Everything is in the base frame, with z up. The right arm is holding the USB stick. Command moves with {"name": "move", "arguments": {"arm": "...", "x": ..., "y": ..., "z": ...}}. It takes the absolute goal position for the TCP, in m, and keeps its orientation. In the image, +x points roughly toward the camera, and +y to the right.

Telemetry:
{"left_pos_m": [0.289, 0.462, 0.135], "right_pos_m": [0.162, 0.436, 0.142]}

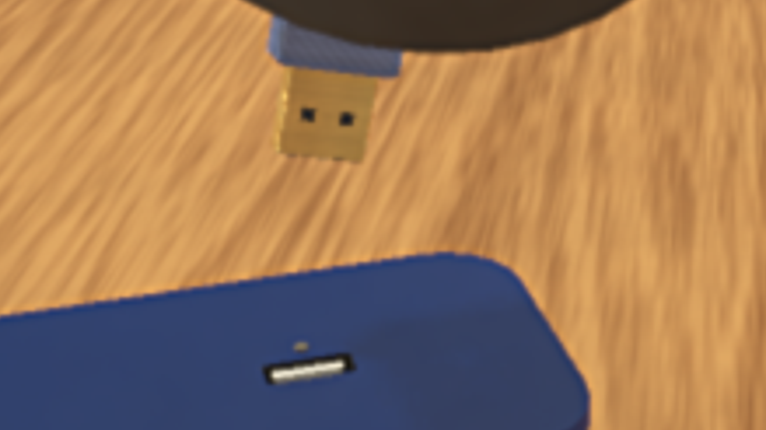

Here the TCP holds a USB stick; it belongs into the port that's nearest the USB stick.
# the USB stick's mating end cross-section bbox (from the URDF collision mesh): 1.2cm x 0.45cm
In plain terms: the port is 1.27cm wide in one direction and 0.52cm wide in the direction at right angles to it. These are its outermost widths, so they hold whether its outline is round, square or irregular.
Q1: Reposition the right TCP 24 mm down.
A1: {"name": "move", "arguments": {"arm": "right", "x": 0.162, "y": 0.436, "z": 0.118}}
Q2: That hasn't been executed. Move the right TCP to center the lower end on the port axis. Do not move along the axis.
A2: {"name": "move", "arguments": {"arm": "right", "x": 0.168, "y": 0.434, "z": 0.142}}
